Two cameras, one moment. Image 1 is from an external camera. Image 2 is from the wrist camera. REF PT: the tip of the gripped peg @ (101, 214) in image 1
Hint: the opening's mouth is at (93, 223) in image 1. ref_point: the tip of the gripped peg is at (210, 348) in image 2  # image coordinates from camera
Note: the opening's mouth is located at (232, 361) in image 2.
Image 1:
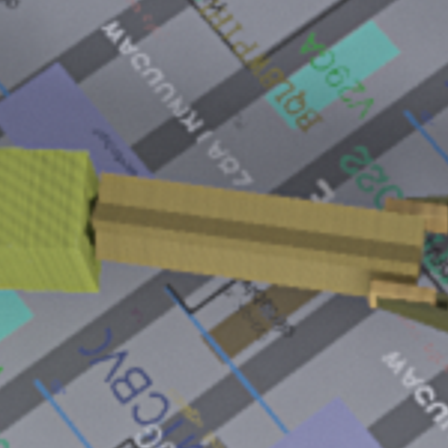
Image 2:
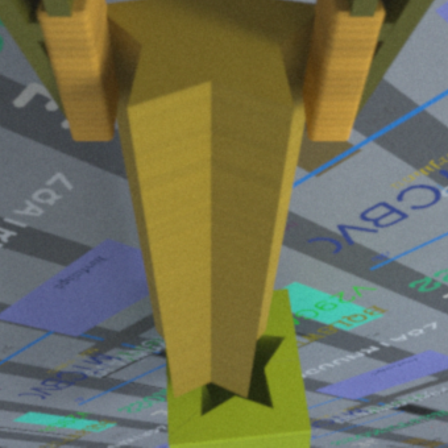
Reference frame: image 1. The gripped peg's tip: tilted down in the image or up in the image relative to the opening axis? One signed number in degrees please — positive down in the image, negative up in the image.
-5.6

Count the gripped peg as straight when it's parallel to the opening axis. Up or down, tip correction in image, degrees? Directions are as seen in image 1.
Down 5.6°

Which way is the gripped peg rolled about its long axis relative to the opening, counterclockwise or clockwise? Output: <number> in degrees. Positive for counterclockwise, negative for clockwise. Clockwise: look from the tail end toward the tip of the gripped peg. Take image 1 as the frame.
-4.3

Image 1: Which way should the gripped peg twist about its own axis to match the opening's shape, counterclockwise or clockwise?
counterclockwise

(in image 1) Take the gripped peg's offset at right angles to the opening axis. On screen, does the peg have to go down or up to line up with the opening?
Down

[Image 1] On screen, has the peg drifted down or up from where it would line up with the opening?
Up

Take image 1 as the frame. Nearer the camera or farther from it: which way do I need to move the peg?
Nearer the camera.

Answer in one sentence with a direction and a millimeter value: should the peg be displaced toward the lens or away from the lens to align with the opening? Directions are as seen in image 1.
It should be displaced 6 mm toward the lens.

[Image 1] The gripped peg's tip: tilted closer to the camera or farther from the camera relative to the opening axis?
farther

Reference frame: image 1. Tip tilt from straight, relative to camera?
2.8° away from the camera.
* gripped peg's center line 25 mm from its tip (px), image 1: (164, 223)
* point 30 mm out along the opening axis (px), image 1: (170, 226)
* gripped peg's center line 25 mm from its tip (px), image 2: (210, 315)
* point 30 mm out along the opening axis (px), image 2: (222, 324)
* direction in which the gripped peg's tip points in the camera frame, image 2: [0.00, 0.63, 0.78]
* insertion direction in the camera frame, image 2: [0.11, 0.62, 0.78]
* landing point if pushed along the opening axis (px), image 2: (211, 350)
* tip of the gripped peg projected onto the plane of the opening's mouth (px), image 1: (96, 214)
